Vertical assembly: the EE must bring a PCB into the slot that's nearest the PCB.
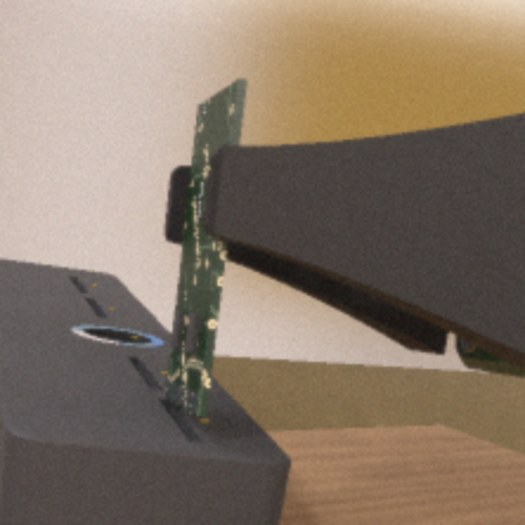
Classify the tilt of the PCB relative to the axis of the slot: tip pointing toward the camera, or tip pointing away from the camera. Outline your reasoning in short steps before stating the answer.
If it were straight, the PCB would be seen about 78° from end-on
It's seen about 86° from end-on
Its rear end leans 86 - 78 = 8° away from the camera, so its tip points toward the camera
Answer: toward
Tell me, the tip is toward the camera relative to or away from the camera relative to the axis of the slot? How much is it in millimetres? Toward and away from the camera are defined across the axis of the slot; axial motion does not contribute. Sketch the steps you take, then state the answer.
Tip at (184, 408), slot at (180, 419)
Gap along the axis ≈ 2.3 mm
Pushed straight in, it lands at (182, 421)
Its miss has a component of 1.8 px toward the camera
Scale that way ≈ 1.2 px/mm
Offset = 1.8 / 1.2 = 1.5 mm
Answer: toward, 1.5 mm
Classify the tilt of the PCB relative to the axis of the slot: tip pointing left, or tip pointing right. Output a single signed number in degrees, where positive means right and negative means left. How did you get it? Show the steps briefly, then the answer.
Tip at (184, 408)
50 mm back along its center line: (219, 106)
If it were straight, that would be at (230, 104)
The difference has a component of 10.2 px left
At about 6.03 px/mm, that's 10.2 / 6.03 = 1.7 mm
Its rear end leans asin(1.7 / 50) = 2° that way, so its tip points right
Answer: 2
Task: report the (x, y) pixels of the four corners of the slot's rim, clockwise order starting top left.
(157, 397), (171, 399), (206, 443), (190, 441)
